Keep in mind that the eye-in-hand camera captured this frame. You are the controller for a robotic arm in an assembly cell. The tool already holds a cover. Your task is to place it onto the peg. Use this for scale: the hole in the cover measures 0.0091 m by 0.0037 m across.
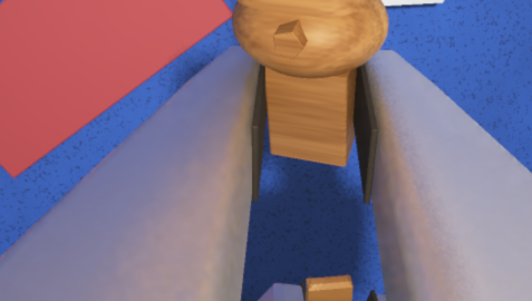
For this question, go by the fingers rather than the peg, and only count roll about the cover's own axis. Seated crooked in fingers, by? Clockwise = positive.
+15°

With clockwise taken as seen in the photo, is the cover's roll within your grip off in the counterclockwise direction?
No

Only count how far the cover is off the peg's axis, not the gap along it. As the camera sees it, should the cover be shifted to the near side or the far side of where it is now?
the near side

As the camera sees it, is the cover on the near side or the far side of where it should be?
the far side

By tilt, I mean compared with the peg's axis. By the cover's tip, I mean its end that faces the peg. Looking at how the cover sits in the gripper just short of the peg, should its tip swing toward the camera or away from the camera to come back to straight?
Its tip should swing 8° toward the camera.

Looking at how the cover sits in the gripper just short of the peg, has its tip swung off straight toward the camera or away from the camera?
Its tip has swung 8° away from the camera.

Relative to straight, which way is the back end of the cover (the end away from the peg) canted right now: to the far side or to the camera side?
Camera side

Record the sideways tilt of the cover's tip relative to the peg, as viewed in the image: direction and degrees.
Right, 2°

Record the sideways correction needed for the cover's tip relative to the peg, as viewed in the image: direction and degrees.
Left, 2°

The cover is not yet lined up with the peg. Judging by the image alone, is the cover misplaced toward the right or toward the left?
Toward the left

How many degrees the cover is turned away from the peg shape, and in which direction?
23° clockwise
